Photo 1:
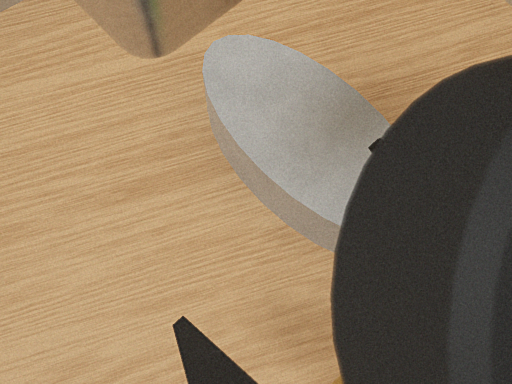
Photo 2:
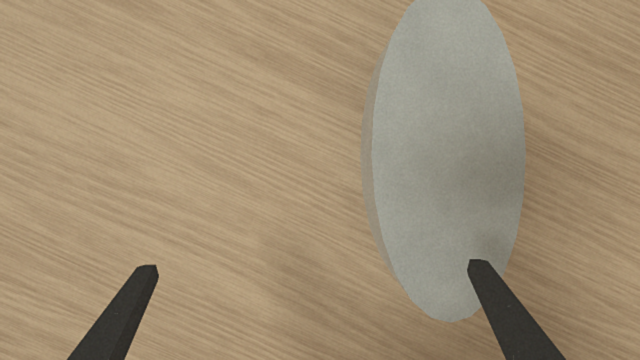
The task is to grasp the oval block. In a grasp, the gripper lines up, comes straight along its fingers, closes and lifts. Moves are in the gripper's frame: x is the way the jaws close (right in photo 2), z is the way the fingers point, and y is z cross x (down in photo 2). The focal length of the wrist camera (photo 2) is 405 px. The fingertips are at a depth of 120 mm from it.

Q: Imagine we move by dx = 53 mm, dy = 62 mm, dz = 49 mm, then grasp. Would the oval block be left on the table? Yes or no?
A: Yes

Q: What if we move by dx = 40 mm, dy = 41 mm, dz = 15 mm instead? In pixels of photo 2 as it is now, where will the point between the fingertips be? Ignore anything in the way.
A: [418, 318]

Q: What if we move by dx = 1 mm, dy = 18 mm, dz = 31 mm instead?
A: [317, 244]

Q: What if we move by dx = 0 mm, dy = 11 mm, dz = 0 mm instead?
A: [314, 293]

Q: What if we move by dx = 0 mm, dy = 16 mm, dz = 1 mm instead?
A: [314, 303]

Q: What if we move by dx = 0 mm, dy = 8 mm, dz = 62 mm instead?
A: [312, 180]

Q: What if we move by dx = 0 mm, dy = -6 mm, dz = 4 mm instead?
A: [313, 242]
